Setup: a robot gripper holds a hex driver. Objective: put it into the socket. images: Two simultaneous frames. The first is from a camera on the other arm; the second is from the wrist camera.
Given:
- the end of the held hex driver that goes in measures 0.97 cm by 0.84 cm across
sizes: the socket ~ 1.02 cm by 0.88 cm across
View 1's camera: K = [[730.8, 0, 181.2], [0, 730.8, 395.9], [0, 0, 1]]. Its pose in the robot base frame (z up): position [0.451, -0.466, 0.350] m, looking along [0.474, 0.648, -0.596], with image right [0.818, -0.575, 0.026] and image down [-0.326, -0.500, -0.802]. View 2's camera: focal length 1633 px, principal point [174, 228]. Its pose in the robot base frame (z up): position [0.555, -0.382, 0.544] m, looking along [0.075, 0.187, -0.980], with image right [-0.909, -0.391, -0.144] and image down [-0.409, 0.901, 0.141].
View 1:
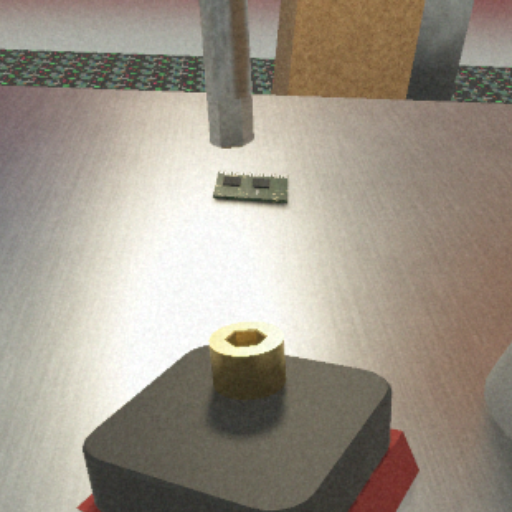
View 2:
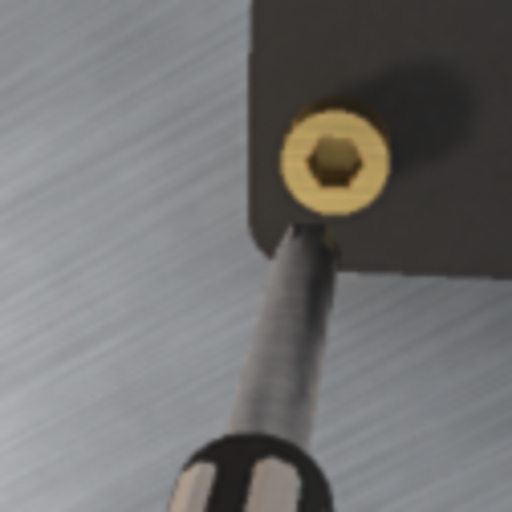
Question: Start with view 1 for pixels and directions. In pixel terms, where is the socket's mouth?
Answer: [245, 337]
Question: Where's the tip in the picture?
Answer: [232, 144]
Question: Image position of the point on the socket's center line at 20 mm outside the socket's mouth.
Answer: [239, 262]
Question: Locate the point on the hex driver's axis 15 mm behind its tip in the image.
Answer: [227, 70]
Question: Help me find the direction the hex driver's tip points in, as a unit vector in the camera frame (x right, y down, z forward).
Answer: [0.10, 0.84, 0.53]
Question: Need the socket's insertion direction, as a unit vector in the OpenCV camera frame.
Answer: [0.12, 0.85, 0.51]
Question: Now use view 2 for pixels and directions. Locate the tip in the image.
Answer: [309, 248]
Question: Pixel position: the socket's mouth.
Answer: [334, 163]
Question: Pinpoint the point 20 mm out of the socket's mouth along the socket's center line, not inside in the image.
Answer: [328, 195]
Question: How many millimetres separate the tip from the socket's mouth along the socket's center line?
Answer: 47 mm
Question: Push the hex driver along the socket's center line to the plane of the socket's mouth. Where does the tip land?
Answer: [327, 164]
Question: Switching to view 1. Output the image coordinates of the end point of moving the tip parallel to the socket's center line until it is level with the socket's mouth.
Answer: [247, 335]
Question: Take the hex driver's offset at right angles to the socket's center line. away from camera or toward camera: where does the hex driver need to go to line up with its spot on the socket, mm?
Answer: toward camera, 1 mm
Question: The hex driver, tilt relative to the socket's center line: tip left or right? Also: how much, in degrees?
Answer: 1 deg left
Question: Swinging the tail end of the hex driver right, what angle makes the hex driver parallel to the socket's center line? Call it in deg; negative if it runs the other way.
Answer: -1
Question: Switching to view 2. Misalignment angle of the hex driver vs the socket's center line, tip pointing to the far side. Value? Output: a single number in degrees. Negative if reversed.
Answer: +1
